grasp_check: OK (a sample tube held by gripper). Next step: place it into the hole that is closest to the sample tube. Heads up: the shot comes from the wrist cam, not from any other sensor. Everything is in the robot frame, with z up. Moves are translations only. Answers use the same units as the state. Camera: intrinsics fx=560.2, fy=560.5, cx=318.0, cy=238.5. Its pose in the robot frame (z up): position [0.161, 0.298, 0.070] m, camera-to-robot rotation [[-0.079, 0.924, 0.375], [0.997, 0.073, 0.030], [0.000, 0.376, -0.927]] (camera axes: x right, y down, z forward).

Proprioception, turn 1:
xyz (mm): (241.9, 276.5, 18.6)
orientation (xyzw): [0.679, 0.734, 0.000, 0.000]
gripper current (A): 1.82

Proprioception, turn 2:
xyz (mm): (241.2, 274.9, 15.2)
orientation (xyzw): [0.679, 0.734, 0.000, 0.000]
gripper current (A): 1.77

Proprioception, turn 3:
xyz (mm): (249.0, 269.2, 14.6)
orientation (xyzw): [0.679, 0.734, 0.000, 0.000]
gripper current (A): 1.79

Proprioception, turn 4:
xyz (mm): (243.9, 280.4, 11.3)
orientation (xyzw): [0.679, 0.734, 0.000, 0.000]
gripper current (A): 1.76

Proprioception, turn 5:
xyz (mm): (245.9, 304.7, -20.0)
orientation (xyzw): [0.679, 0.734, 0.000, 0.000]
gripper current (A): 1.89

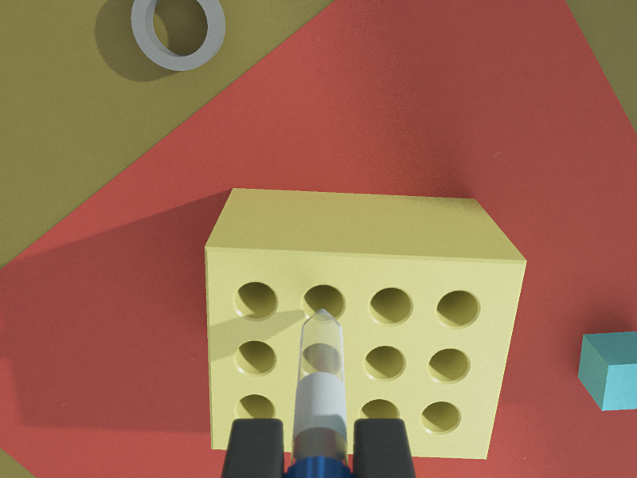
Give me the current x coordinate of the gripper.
245.9 mm
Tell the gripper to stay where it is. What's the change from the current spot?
(0.0, 0.0, 0.0)
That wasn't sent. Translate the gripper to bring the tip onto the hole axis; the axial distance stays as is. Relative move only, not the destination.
(-1.0, 0.3, 0.0)
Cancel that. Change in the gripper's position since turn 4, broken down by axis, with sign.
(2.0, 24.3, -31.3)
